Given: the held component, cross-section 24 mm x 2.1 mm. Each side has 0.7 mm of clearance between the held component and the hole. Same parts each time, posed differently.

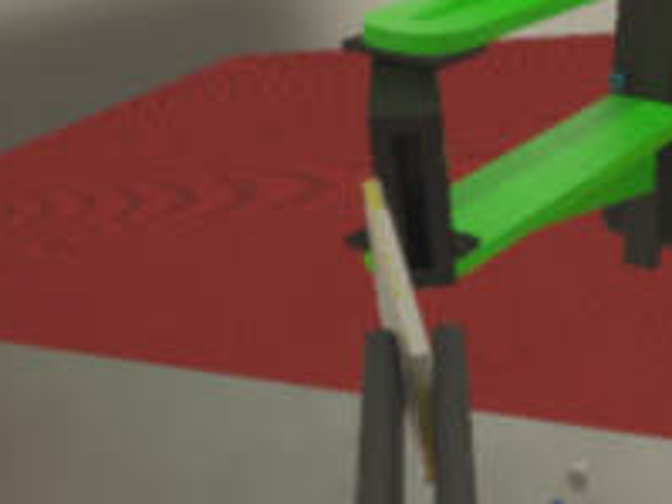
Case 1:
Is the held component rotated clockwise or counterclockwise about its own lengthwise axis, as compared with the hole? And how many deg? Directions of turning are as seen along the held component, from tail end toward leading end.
clockwise, 1 deg
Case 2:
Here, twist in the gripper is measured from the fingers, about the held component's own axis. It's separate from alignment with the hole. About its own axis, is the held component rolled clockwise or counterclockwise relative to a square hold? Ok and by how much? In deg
clockwise, 1 deg
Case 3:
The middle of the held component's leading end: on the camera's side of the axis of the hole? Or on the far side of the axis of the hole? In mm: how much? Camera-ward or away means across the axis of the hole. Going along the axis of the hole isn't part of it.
camera's side, 4.7 mm

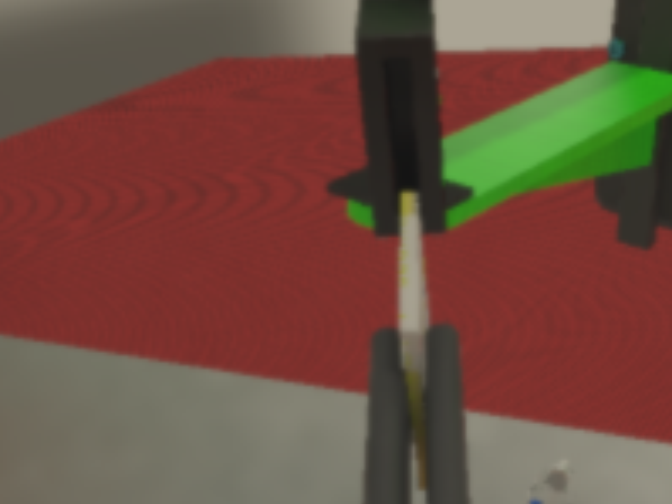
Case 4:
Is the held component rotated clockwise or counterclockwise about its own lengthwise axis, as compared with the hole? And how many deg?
counterclockwise, 1 deg
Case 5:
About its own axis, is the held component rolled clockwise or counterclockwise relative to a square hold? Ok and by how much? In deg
0 deg
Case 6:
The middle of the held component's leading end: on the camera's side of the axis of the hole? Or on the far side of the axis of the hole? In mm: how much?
far side, 15.1 mm

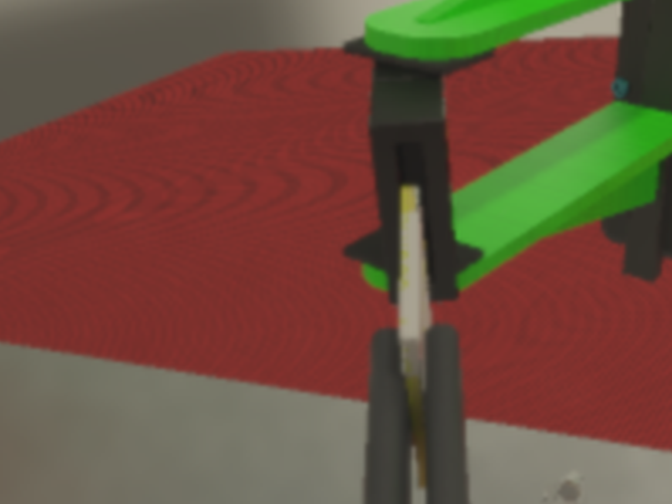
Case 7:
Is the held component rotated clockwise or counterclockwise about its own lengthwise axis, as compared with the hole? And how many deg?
0 deg
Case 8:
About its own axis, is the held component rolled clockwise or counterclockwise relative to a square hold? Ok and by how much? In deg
0 deg
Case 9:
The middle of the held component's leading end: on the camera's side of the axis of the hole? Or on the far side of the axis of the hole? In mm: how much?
0.0 mm
